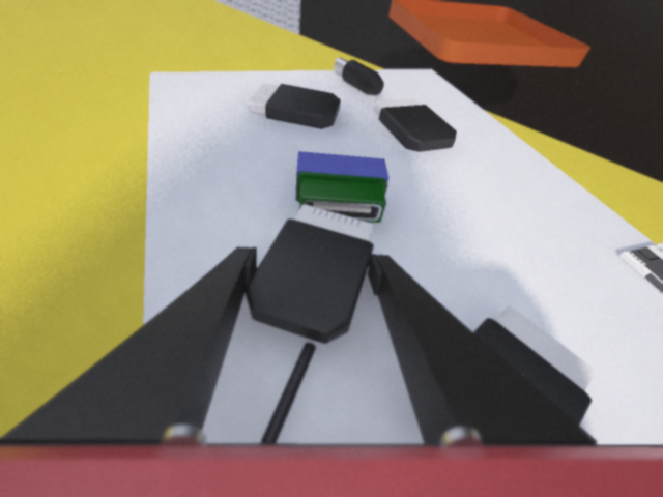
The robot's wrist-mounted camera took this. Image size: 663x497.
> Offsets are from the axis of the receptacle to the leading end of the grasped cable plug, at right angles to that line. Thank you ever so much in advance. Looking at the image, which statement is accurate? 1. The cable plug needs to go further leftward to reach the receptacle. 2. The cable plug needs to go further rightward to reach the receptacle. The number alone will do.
2
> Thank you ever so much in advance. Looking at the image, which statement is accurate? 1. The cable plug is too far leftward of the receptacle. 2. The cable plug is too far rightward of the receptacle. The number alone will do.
1
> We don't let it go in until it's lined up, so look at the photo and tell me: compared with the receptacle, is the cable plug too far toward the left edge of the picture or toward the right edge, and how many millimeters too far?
Toward the left edge, 2.3 mm
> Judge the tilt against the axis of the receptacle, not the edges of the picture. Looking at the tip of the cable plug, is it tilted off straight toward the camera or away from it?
Away
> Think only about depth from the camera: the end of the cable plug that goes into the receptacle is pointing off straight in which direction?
Away from the camera
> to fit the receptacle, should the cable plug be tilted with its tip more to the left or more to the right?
left
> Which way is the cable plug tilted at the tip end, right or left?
Right
